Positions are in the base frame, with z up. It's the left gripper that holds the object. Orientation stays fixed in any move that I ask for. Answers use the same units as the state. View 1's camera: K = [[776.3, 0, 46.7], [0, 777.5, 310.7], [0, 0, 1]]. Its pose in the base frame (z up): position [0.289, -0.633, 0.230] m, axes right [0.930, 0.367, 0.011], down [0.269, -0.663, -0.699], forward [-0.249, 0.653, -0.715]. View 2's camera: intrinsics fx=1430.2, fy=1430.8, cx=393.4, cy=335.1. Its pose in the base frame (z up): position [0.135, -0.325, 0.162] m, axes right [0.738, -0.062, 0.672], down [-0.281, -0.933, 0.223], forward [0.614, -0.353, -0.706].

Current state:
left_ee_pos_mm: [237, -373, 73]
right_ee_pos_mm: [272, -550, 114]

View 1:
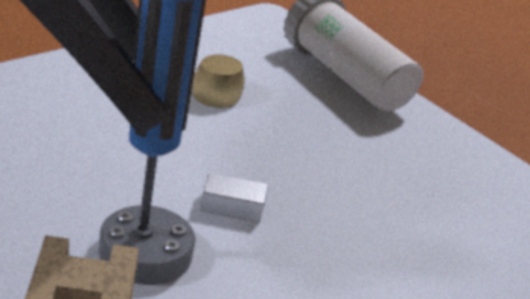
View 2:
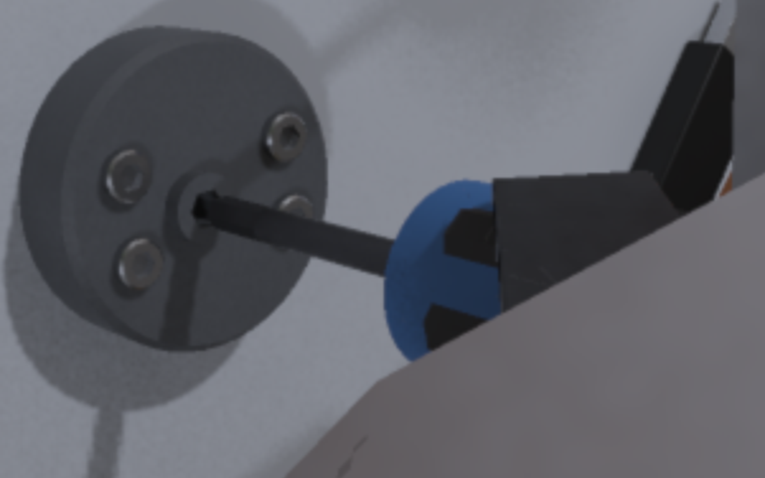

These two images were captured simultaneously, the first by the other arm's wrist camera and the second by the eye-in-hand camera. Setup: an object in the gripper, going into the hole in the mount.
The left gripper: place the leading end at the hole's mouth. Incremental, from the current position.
[0, 0, -2]
